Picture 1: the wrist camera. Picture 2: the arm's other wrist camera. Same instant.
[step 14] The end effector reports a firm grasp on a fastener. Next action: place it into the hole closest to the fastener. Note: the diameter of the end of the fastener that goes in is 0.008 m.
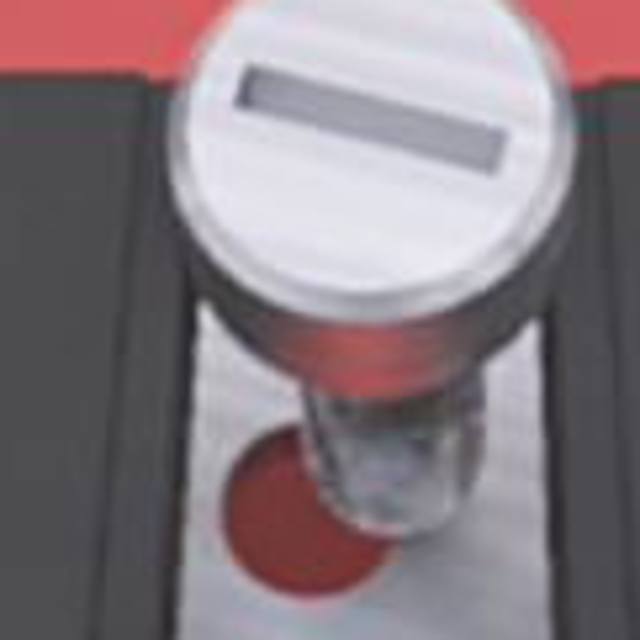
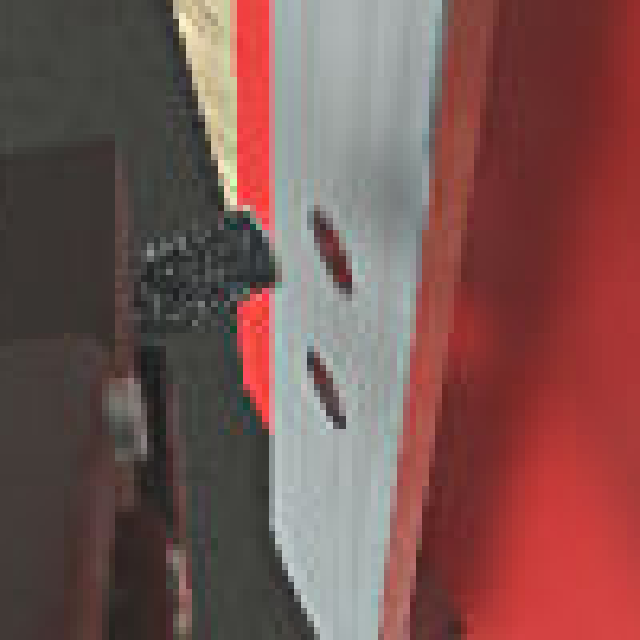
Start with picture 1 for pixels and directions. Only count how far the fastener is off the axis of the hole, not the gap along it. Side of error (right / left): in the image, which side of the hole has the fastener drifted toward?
Right
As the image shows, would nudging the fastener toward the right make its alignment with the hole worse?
Yes
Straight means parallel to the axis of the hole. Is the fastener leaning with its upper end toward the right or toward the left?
Its upper end is leaning toward the left.
